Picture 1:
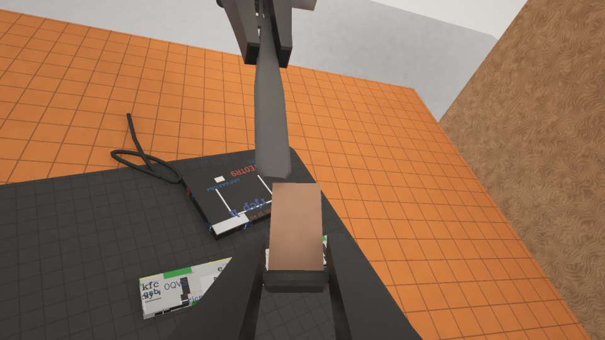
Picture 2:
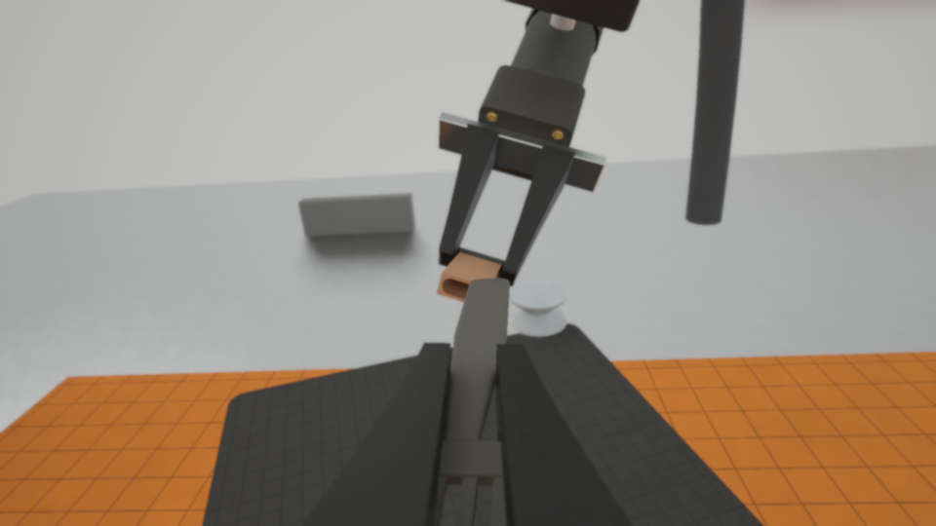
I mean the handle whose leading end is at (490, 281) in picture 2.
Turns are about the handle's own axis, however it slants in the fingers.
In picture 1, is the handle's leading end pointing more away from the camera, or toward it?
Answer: toward
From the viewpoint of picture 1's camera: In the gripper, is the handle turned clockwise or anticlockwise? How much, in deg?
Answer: clockwise, 4°
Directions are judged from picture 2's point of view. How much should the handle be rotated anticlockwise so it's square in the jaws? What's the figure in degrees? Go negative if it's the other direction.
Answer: -4
